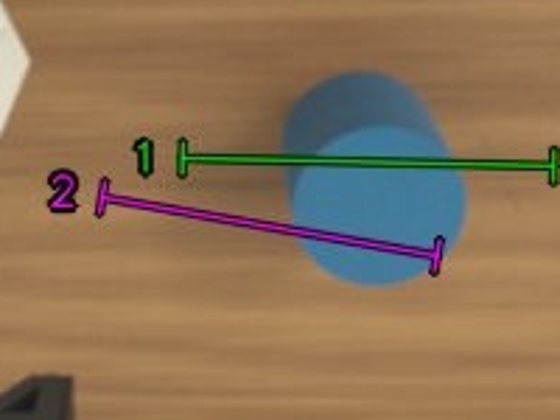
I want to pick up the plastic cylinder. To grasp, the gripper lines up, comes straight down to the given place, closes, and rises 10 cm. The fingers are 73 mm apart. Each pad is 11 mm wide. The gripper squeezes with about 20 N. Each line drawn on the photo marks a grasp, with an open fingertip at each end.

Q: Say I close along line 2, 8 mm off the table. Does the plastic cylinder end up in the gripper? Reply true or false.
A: false
